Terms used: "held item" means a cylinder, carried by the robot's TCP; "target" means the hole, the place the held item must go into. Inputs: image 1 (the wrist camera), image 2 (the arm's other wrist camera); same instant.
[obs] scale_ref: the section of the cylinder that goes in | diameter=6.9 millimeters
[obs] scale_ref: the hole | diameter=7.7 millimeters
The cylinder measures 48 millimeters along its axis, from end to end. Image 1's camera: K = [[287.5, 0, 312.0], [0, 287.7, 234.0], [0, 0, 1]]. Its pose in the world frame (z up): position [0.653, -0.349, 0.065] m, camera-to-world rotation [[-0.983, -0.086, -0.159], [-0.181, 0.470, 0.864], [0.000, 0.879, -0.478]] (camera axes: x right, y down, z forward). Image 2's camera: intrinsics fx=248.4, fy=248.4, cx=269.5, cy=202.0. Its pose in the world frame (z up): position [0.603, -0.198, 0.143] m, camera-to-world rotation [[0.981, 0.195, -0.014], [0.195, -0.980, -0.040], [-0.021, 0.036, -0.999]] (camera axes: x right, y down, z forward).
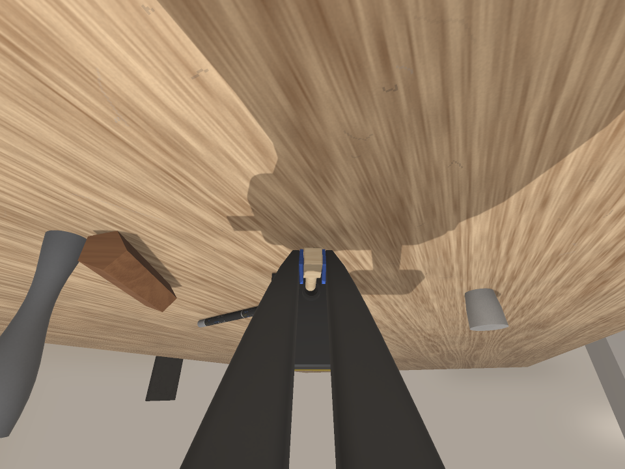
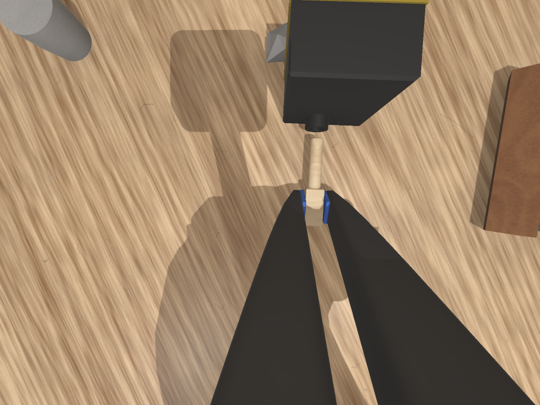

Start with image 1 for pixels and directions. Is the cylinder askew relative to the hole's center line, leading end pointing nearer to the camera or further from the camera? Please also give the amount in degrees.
1.1° nearer
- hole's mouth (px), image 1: (311, 289)
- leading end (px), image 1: (310, 286)
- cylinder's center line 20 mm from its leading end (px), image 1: (311, 275)
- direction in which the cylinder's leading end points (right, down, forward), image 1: [-0.04, 0.49, 0.87]
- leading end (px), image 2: (317, 138)
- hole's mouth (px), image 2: (316, 129)
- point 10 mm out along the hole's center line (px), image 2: (315, 147)
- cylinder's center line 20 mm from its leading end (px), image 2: (314, 174)
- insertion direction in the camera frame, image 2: [0.05, -1.00, -0.04]
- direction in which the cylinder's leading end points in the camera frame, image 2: [0.05, -1.00, -0.06]
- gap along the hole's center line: 5.1 mm
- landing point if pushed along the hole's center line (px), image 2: (317, 129)
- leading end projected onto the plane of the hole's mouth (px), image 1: (310, 288)
